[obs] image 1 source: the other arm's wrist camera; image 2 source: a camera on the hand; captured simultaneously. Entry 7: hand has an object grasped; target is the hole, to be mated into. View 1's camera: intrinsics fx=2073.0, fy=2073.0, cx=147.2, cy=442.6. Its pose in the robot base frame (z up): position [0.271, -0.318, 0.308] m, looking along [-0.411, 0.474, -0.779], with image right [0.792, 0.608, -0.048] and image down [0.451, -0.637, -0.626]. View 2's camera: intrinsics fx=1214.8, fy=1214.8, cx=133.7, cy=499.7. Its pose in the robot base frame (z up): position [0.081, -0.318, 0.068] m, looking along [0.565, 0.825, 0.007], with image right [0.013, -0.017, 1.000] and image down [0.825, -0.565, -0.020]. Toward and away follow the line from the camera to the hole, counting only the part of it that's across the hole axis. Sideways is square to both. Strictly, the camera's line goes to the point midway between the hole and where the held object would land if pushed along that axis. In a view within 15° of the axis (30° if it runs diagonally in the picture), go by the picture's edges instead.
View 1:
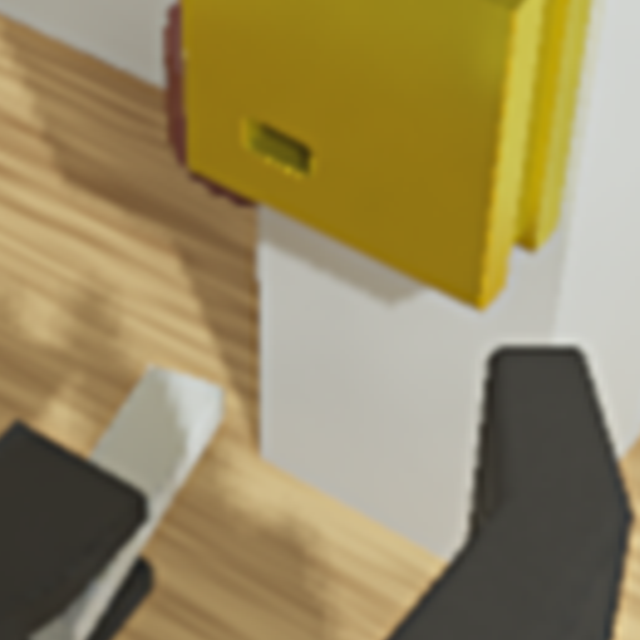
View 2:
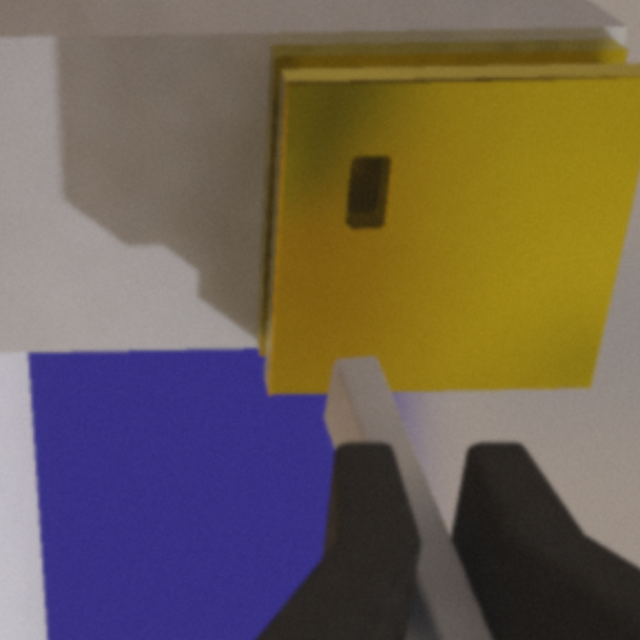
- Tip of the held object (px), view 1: [185, 391]
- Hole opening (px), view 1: [277, 147]
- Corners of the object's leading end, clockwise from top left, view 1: [149, 363], [224, 389], [222, 420], [148, 394]
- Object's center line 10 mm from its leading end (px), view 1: [154, 440]
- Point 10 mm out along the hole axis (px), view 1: [235, 188]
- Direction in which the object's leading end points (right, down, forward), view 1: [0.42, -0.65, 0.64]
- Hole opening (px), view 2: [368, 192]
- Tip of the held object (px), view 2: [350, 389]
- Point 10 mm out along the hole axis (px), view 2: [380, 217]
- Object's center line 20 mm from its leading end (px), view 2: [392, 501]
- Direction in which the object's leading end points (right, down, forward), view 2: [-0.13, -0.73, 0.67]
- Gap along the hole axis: 38.3 mm
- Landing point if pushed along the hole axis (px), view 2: [310, 269]
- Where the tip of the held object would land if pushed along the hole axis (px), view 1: [348, 222]
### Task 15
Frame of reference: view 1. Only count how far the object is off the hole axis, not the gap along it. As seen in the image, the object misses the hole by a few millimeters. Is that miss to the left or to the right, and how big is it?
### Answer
To the right, 14.5 mm
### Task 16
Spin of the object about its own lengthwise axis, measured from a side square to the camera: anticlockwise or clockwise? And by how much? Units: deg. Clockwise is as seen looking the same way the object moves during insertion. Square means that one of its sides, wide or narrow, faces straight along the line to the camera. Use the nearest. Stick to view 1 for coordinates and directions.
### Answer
21° anticlockwise
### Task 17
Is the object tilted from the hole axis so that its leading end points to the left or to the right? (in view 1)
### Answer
Left
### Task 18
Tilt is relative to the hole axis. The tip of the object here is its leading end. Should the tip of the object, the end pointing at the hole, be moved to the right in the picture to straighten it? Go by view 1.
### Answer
Yes
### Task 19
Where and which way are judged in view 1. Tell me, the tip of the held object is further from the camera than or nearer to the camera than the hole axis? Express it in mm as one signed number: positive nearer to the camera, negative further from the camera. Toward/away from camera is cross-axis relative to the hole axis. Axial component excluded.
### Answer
-0.8
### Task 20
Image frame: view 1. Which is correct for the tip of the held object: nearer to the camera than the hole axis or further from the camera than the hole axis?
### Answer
Further
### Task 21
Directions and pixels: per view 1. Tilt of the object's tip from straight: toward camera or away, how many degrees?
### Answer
Away, 12°
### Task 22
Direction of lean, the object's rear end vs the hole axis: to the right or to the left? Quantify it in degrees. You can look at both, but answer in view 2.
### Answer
0°
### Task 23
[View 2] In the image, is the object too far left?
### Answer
Yes
